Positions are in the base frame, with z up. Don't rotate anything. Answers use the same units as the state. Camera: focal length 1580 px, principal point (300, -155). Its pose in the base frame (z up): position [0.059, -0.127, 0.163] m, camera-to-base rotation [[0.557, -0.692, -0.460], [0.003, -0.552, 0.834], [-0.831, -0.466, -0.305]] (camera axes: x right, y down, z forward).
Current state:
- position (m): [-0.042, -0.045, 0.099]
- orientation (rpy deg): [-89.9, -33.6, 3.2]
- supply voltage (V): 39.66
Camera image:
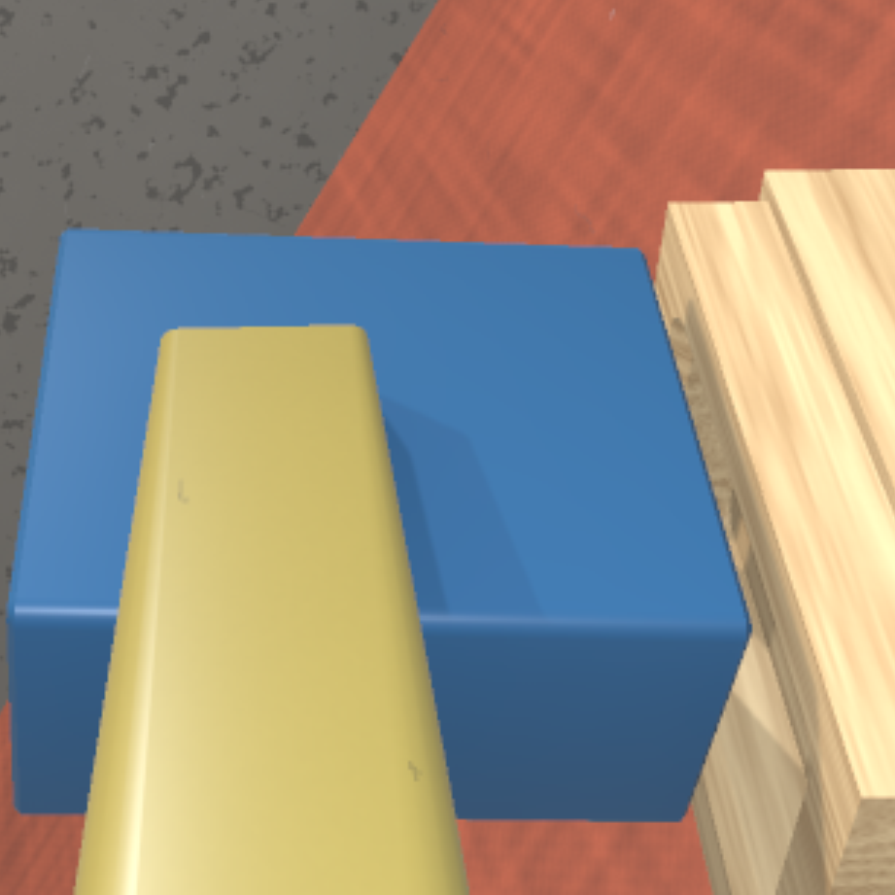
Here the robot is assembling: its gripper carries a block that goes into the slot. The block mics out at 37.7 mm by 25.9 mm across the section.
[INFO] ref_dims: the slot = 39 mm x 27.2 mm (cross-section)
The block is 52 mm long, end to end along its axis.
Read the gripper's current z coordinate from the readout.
0.099 m

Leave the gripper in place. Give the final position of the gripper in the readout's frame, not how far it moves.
[-0.042, -0.045, 0.099]

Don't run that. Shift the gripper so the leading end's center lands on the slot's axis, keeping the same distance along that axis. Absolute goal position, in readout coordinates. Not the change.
[-0.051, -0.047, 0.093]
